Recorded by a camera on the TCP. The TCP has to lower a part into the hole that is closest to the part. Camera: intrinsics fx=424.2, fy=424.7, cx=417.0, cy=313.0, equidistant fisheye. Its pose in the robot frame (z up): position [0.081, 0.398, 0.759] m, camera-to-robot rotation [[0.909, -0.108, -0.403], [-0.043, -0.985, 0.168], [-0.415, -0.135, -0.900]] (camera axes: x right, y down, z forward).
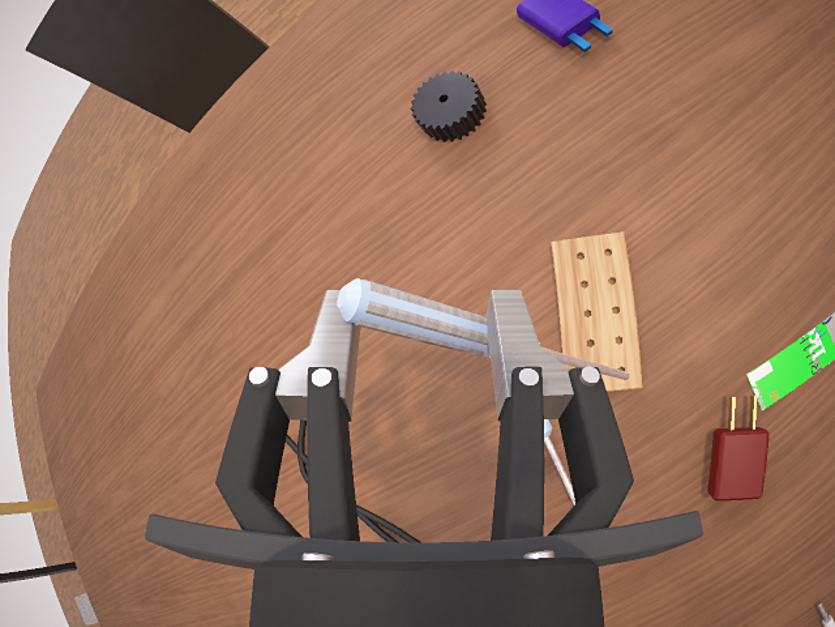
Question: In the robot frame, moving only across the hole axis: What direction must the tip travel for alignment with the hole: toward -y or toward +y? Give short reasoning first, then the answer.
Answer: Move to the right ≈ -0.1 mm, along [1.00, -0.05, 0.00]
Move toward the bottom of the picture ≈ -2.6 mm, along [-0.05, -1.00, 0.00]
y: -0.1 × -0.05 + -2.6 × -1.0 = 2.6 mm
Final answer: +y

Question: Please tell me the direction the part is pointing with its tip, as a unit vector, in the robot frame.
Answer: [0.54, -0.19, -0.82]

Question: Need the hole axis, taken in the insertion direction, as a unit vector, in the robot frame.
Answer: [0.00, 0.00, -1.00]

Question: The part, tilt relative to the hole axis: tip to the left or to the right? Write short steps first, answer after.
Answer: Tip at [626, 376]
50 mm back along its center line: [554, 356]
If it were straight, that would be at [636, 377]
The difference has a component of 81.2 px to the left
At about 2.96 px/mm, that's 81.2 / 2.96 = 27.4 mm
Its rear end leans asin(27.4 / 50) = 33° that way, so its tip points to the right
Final answer: Right

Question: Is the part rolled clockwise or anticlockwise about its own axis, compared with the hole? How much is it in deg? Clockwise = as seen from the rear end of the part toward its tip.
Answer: Hard to tell from this view: somewhere between 29° clockwise and 16° anticlockwise. I'd look again from closer, or from another side.

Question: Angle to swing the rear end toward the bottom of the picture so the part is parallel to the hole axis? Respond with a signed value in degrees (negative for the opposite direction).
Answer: 10

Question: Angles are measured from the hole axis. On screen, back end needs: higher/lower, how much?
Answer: Lower, 10°

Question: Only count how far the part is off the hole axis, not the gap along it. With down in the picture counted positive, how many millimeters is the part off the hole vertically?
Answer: 2.6 mm

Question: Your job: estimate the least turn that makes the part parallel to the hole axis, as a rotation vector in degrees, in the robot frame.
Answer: [12, 33, 0]

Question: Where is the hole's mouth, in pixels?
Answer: [621, 370]

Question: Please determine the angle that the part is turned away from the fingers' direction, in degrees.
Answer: 83°

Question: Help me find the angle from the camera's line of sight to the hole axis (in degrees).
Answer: 3°

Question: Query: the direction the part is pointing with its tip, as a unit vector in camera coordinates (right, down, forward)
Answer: [0.84, 0.24, 0.49]

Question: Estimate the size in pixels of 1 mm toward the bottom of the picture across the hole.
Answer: 1.9

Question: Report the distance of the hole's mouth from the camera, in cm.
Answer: 23.0 cm

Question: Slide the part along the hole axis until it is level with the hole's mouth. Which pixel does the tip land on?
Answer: [621, 375]
